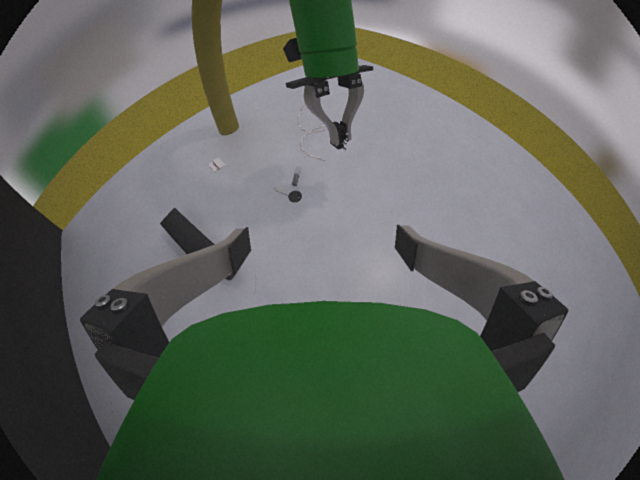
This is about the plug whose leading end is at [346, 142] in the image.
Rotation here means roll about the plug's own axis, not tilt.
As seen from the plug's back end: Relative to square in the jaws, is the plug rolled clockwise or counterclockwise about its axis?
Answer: counterclockwise
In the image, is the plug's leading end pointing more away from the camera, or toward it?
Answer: toward
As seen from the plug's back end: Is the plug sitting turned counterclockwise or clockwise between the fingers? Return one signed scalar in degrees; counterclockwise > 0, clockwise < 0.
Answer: 7
